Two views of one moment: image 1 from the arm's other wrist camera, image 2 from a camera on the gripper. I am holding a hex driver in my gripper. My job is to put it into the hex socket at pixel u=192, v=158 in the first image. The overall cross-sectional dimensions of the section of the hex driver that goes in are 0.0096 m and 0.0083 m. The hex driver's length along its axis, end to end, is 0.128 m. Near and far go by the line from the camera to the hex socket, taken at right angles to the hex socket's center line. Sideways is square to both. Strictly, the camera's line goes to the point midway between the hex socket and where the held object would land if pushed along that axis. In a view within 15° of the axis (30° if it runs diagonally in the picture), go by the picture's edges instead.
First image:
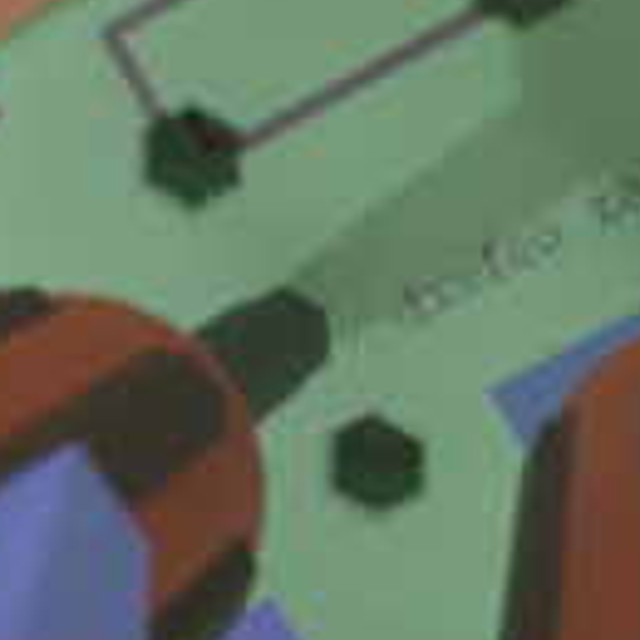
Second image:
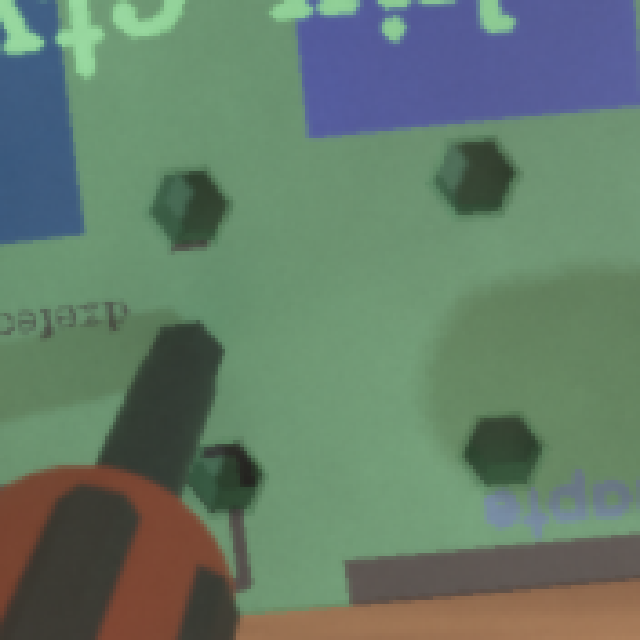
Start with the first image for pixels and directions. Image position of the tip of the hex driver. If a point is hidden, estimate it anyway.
(285, 334)
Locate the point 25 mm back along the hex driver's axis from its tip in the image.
(218, 382)
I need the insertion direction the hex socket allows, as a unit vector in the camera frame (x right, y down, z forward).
[0.00, -0.16, 0.99]
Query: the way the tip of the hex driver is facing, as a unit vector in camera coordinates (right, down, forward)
[0.09, -0.03, 1.00]
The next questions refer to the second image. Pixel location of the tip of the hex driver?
(187, 354)
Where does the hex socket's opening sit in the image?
(223, 479)
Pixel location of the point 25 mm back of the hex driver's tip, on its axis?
(156, 433)
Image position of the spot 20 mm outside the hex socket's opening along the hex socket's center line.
(196, 524)
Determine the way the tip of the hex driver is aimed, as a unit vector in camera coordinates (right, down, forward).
[-0.06, -0.37, 0.93]
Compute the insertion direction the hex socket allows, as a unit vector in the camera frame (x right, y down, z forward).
[-0.03, -0.23, 0.97]
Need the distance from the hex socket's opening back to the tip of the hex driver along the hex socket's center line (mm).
7 mm
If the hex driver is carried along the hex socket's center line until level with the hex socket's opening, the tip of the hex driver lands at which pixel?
(197, 343)
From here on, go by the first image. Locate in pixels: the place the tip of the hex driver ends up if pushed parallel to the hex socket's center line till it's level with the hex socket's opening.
(295, 314)
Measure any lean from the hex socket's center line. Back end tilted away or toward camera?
toward
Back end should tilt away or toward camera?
away
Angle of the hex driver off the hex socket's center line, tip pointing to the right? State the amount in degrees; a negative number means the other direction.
8
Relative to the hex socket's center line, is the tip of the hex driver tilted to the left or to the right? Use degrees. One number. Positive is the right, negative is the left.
8
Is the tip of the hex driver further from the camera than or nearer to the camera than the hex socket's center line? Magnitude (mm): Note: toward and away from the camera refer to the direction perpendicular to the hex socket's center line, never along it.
further, 8 mm
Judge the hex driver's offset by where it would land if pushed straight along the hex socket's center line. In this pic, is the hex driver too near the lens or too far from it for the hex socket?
Too far
